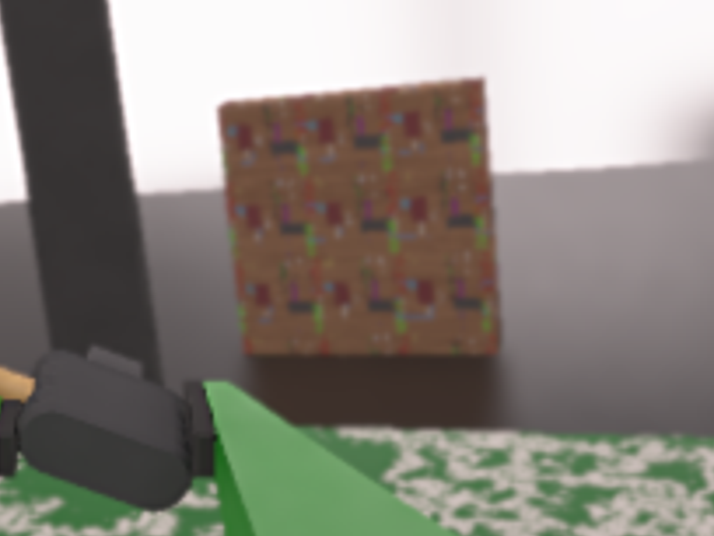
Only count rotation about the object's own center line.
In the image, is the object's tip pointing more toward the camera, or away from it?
away

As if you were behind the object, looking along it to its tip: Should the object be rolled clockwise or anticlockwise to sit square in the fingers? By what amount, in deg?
anticlockwise, 20.7 degrees

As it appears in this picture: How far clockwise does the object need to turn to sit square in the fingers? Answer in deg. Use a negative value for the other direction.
-20.7
